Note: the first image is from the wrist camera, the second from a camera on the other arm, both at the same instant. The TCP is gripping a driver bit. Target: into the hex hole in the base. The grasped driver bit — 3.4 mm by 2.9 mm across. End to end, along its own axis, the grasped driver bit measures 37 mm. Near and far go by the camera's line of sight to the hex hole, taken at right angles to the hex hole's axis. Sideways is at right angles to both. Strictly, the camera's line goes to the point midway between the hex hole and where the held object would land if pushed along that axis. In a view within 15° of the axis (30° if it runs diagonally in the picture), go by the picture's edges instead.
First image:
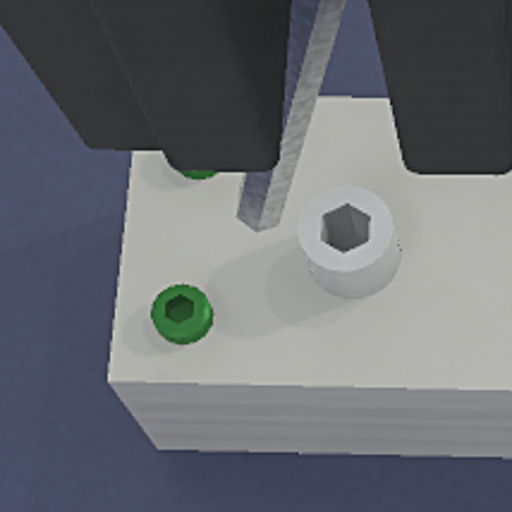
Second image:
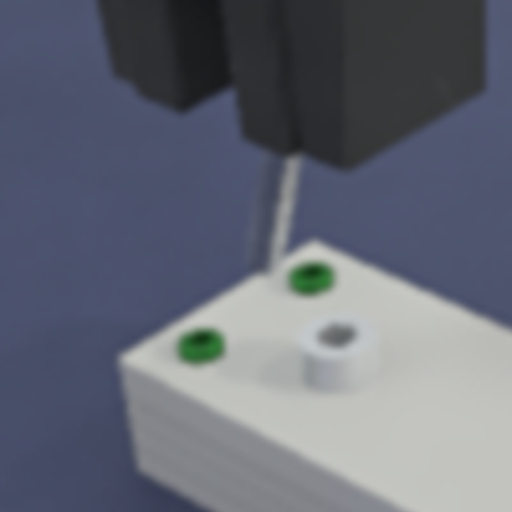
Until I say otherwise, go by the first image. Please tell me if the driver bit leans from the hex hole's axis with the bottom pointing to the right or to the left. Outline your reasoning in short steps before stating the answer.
Bottom at [257, 212]
20 mm back along its center line: [304, 39]
If it were straight, that would be at [176, 12]
The difference has a component of 111.3 px to the right
At about 17.59 px/mm, that's 111.3 / 17.59 = 6.3 mm
Its rear end leans asin(6.3 / 20) = 18° that way, so its bottom points to the left
=> left
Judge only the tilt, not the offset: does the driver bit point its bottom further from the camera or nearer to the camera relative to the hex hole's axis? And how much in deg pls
further, 10 degrees
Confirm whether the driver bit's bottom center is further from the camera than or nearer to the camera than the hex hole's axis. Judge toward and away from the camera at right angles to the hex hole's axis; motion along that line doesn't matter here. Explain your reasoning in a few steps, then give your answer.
The first image: bottom at [257, 212], hex hole at [345, 228]
The second image: bottom at [263, 263], hex hole at [337, 335]
Let g be the gap along the axis, d the offset away from the first image's camera, and s the offset to the right in the first image
s ≈ -5.6 mm
In the first image it looks 2.6 mm out along the axis: 0.54 g + 0.84 d + 0.04 s = 2.6
In the second image it looks 7.2 mm out along the axis: 0.83 g + 0.49 d - 0.26 s = 7.2
Solving: g = 8.0 mm, d = -1.8 mm
=> nearer
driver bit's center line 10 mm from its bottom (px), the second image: [275, 187]
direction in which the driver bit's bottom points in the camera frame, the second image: [-0.18, 0.66, 0.73]
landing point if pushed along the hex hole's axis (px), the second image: [273, 337]
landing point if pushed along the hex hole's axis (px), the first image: [282, 271]
